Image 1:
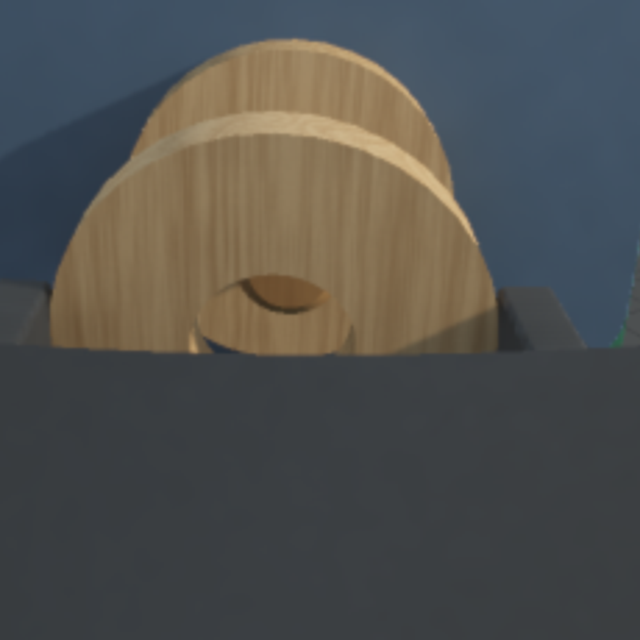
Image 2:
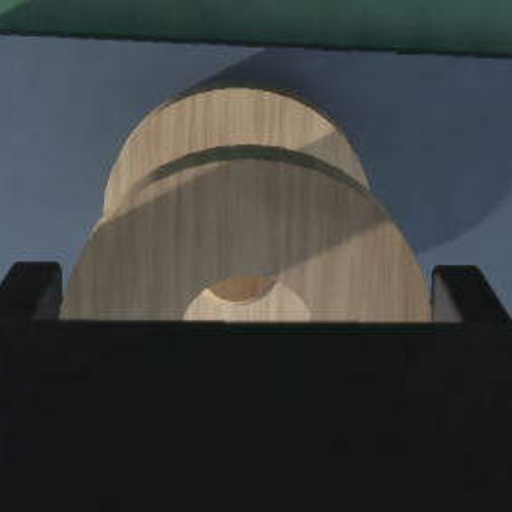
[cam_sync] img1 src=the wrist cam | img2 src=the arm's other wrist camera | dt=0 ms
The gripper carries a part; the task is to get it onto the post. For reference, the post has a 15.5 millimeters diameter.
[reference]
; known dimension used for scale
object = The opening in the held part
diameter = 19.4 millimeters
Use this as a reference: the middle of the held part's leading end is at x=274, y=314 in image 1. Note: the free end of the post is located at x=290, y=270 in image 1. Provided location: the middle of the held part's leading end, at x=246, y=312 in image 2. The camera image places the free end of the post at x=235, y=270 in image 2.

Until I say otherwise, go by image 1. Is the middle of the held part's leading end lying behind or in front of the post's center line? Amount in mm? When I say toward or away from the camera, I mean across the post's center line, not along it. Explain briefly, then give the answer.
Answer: Image 1: leading end at x=274, y=314, post at x=290, y=270
Image 2: leading end at x=246, y=312, post at x=235, y=270
Let g be the gap along the axis, d the offset away from image 1's camera, and s the offset to the right in image 1
s ≈ -2.1 mm
In image 1 it looks 5.4 mm out along the axis: 0.41 g + 0.91 d + 0.02 s = 5.4
In image 2 it looks 6.1 mm out along the axis: 0.43 g - 0.9 d + 0.05 s = 6.1
Solving: g = 13.9 mm, d = -0.3 mm
Answer: in front, 0.3 mm
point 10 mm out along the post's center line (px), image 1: x=290, y=302
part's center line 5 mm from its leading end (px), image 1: x=273, y=333
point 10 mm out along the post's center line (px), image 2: x=233, y=298
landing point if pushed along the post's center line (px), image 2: x=247, y=271
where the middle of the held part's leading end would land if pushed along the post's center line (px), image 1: x=274, y=269
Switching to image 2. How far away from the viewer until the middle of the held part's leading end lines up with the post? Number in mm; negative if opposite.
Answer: -0.2
